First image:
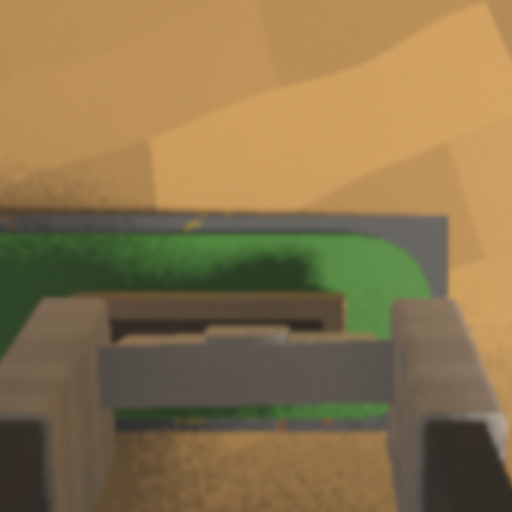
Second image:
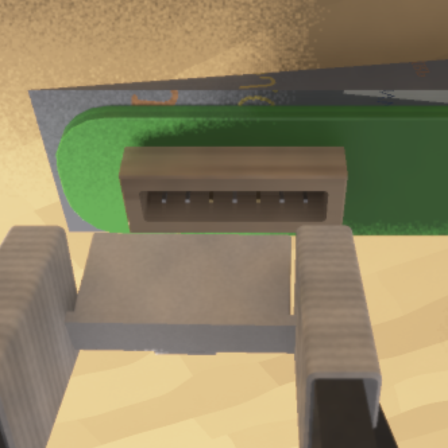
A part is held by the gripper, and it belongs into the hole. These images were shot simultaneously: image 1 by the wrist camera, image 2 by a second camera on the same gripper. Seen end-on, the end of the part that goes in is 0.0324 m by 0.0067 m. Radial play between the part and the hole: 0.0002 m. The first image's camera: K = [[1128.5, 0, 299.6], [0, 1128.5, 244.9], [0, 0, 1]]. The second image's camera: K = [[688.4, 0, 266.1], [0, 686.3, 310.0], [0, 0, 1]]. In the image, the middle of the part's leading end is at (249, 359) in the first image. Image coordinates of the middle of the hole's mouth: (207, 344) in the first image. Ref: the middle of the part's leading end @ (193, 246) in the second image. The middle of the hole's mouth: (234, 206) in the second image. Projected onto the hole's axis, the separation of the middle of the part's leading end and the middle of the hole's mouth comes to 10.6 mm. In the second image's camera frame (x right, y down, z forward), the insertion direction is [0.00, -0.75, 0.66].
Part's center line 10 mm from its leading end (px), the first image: (248, 366)
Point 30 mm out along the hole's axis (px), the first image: (185, 381)
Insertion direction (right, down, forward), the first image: [0.00, -0.05, 1.00]
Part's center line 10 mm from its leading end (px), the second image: (187, 293)
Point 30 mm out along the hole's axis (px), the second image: (228, 339)
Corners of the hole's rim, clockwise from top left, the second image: (138, 190), (328, 190), (326, 221), (143, 221)
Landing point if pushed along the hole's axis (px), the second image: (197, 204)
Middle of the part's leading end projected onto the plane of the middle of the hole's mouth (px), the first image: (253, 347)
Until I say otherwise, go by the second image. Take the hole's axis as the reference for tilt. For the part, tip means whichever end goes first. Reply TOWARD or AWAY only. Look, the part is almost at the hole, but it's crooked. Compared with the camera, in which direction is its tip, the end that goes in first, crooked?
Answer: TOWARD
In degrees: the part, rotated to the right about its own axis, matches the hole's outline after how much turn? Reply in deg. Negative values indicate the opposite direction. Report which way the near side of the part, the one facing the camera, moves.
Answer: 1
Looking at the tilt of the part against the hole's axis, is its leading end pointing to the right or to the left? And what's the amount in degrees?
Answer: Right, 1 deg
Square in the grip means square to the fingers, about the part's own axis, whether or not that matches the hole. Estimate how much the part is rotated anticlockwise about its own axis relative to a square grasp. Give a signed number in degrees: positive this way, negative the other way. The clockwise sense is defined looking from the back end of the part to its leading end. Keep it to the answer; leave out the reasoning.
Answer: 1
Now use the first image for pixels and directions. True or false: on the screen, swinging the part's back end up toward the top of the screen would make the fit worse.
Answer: True
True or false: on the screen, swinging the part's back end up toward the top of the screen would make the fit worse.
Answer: True
